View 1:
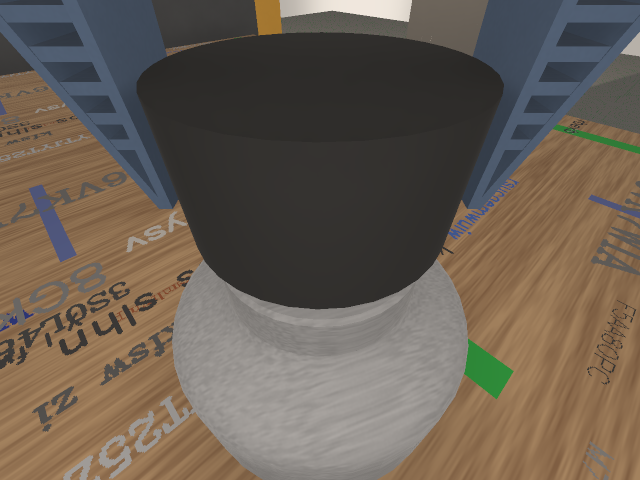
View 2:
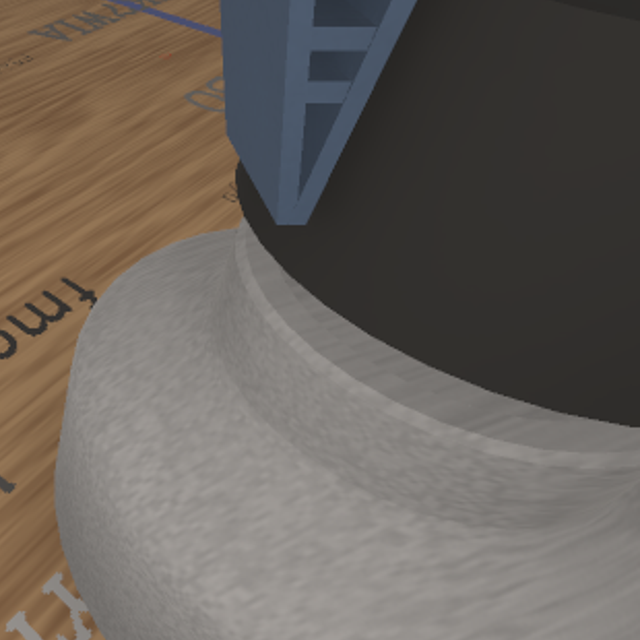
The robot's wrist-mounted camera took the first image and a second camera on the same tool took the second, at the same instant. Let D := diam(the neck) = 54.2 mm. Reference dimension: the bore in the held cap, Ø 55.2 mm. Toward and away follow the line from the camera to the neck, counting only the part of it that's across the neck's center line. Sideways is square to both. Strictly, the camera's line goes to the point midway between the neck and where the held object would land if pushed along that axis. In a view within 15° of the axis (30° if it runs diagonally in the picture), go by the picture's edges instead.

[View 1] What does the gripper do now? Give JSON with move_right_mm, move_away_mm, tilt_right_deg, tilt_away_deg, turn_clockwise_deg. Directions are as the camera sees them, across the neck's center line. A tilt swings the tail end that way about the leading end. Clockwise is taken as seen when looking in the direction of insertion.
{"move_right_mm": 0.1, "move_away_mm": 0.0, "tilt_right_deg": 0, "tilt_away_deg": 0, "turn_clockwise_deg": 0}
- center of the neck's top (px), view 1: (320, 234)
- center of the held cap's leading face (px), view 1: (320, 207)
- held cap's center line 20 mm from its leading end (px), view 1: (320, 128)
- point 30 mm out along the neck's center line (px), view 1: (320, 125)
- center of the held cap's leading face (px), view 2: (493, 221)
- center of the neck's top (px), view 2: (453, 278)
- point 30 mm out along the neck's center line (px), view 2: (613, 52)
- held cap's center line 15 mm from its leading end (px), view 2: (574, 106)
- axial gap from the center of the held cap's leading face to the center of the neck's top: 9.3 mm
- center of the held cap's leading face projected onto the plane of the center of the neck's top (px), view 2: (453, 278)
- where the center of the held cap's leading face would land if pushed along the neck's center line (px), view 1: (320, 234)
